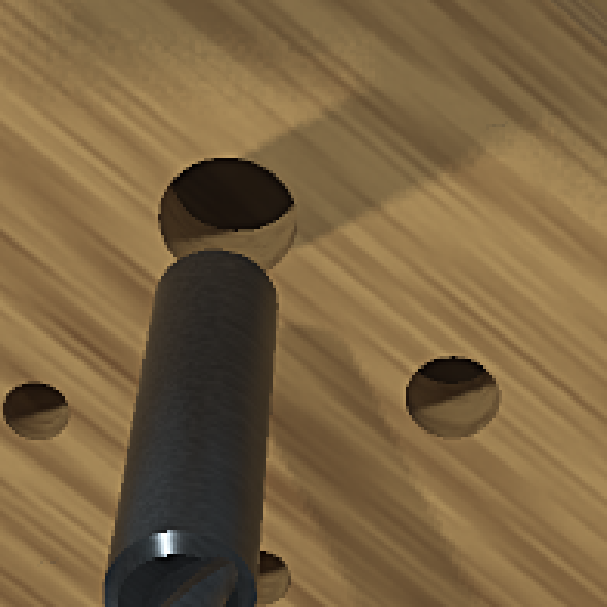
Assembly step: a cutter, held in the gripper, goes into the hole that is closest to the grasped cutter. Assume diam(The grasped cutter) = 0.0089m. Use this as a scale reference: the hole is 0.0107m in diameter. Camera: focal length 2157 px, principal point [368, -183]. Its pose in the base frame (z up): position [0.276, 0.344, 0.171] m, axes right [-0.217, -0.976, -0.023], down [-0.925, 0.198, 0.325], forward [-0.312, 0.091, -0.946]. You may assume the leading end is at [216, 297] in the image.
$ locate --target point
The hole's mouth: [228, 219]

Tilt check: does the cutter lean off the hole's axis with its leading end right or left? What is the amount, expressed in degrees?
1° left
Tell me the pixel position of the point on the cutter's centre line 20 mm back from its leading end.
[195, 467]
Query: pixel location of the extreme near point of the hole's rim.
[238, 158]
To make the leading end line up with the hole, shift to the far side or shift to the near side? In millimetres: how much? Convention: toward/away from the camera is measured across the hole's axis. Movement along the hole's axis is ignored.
1 mm to the near side
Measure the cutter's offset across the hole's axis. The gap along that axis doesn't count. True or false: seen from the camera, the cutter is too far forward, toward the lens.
False
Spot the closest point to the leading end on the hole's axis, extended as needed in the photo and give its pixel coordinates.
[216, 289]
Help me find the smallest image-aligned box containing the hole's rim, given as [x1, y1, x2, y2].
[158, 157, 297, 280]
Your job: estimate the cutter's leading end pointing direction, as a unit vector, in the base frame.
[0.01, 0.02, -1.00]
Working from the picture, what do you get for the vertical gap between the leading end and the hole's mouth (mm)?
10
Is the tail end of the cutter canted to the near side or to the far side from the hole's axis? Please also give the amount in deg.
0°
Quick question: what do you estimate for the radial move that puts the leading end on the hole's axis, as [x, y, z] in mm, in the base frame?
[0.6, -0.1, 0.0]
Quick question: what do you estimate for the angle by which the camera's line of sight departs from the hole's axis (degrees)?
30
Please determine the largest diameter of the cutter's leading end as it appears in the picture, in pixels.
99
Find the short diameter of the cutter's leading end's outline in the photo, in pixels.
85
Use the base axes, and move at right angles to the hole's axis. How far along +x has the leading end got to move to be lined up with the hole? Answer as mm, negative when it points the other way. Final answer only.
1
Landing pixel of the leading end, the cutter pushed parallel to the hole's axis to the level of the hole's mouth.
[228, 227]
